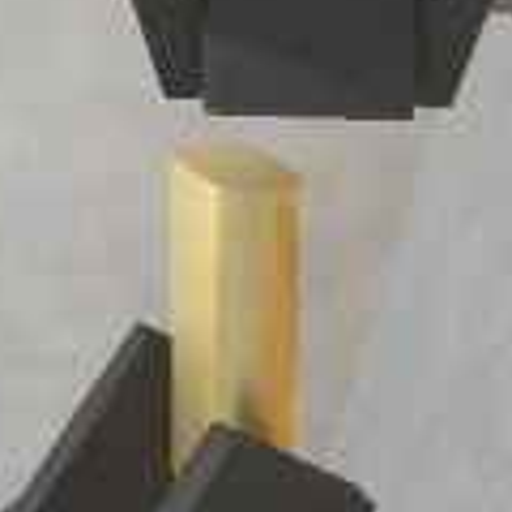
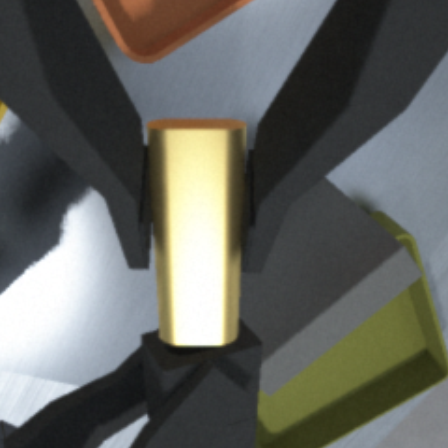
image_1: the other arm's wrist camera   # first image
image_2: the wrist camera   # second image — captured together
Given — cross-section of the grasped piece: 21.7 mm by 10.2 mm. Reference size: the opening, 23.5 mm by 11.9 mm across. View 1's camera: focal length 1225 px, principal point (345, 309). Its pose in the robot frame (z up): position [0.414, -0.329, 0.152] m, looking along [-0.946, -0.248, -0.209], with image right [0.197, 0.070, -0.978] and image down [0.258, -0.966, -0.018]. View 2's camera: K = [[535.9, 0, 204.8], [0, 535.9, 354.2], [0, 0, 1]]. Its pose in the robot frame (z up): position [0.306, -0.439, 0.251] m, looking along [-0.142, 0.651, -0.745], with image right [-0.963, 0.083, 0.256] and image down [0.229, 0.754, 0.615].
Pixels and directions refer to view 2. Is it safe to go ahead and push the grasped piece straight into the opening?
Not yet. Roll the grasped piece 24.5° anticlockwise, as seen from its tail end. Shift the grasped piece 0.7 mm to the right and 8.6 mm away from the viewer. Then push it straight in.
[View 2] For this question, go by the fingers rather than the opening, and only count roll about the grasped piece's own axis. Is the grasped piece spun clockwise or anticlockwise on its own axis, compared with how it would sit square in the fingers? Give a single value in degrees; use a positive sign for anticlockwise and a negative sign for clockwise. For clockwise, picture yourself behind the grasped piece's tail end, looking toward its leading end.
-0.1
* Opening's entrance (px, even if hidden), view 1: (308, 87)
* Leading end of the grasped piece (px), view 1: (235, 165)
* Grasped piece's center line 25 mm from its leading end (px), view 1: (234, 382)
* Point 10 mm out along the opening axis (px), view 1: (306, 178)
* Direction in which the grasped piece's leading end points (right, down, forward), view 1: [0.04, -0.93, -0.35]
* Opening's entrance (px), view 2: (201, 339)
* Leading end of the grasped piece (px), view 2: (198, 333)
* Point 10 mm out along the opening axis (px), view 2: (200, 310)
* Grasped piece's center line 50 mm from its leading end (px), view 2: (196, 146)
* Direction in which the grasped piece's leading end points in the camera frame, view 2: [0.00, 0.80, 0.59]
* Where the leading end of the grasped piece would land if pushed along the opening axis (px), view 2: (198, 356)
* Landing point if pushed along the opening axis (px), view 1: (235, 91)
